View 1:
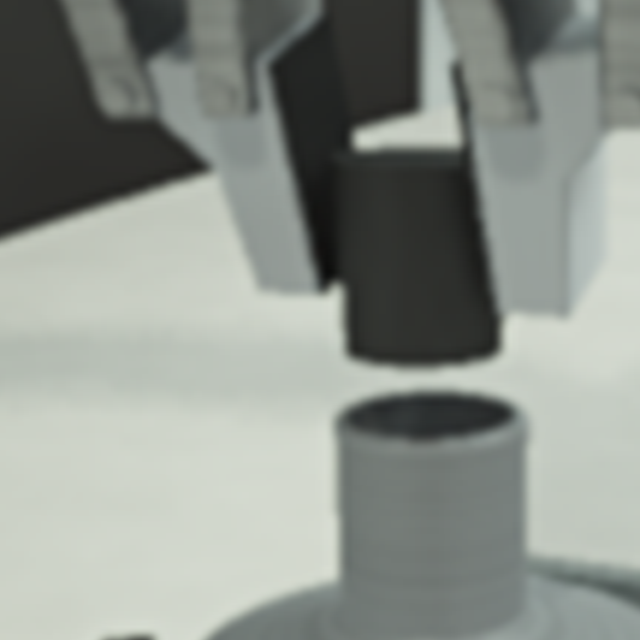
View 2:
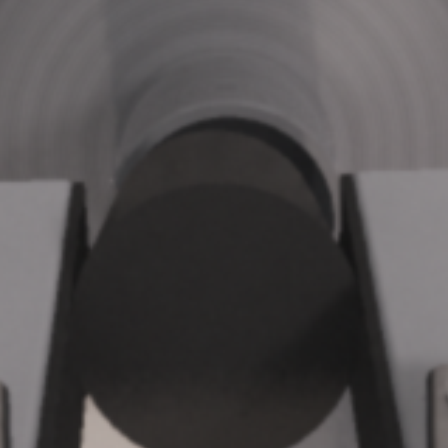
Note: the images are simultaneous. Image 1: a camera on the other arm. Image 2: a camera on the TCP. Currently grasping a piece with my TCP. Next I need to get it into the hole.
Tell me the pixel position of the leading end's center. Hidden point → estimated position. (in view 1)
[423, 349]
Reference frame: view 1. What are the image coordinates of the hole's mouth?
[430, 414]
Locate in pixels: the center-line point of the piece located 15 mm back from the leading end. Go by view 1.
[423, 233]
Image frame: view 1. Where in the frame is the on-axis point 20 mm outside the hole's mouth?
[428, 260]
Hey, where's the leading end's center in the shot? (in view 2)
[214, 234]
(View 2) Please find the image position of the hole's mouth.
[228, 221]
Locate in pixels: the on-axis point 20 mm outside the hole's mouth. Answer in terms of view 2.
[232, 288]
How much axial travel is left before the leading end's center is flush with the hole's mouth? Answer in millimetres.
8.1 mm
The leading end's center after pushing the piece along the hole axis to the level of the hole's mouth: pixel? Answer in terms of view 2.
[213, 210]
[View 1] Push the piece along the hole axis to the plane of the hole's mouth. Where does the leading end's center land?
[424, 410]
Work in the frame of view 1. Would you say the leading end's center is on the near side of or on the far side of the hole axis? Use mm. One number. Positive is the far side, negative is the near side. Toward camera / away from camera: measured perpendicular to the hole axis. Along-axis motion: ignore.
+1.7
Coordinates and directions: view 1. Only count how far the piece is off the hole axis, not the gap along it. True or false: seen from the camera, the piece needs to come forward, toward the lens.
True
